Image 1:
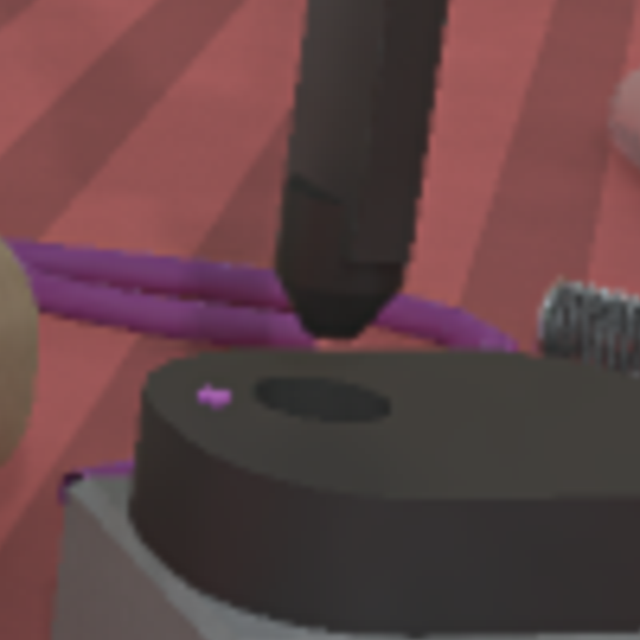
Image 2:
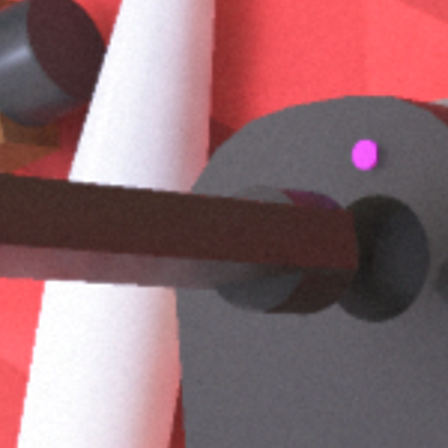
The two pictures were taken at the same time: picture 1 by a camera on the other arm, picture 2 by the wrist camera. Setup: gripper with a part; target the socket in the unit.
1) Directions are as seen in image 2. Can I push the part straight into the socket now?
Yes. It's lined up and straight, so push it straight in.
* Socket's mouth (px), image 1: (321, 399)
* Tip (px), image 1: (330, 332)
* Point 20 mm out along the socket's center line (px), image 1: (364, 86)
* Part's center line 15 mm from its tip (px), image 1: (363, 97)
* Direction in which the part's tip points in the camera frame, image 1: [-0.07, 0.95, 0.32]
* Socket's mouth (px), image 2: (375, 258)
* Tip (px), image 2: (339, 255)
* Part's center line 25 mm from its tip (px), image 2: (92, 235)
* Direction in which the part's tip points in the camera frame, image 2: [0.46, 0.05, 0.89]
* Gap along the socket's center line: 4 mm
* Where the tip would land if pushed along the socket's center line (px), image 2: (375, 258)
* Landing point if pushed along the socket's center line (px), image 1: (321, 399)
